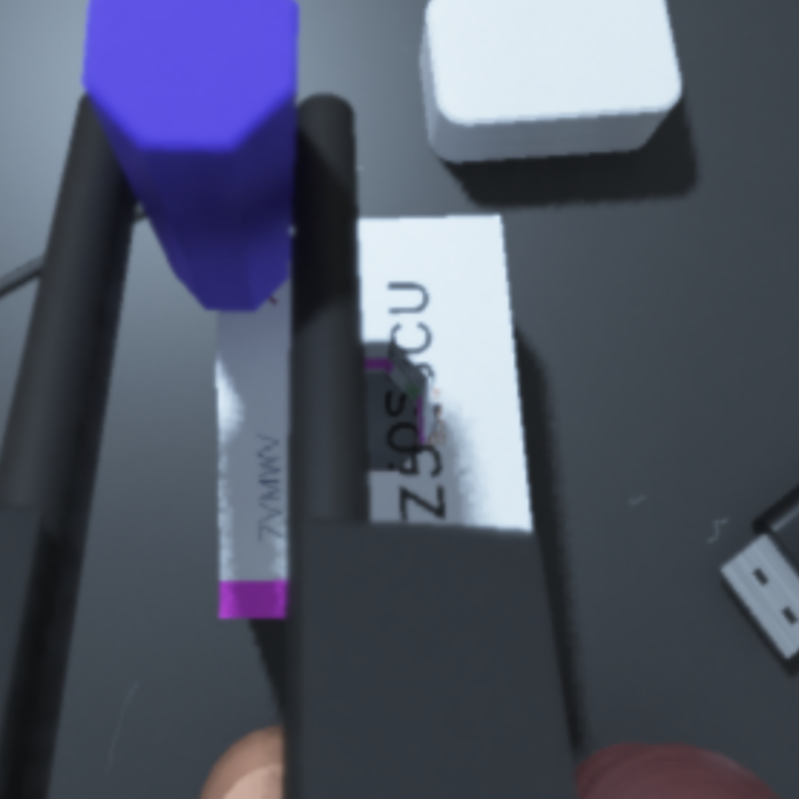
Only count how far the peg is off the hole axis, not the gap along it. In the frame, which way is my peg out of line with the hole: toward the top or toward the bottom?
top

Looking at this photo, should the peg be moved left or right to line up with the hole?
It should be moved right.

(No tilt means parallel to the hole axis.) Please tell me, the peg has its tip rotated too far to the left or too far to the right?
Too far to the left.

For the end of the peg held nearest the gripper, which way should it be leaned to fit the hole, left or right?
left

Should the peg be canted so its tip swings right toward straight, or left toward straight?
Right
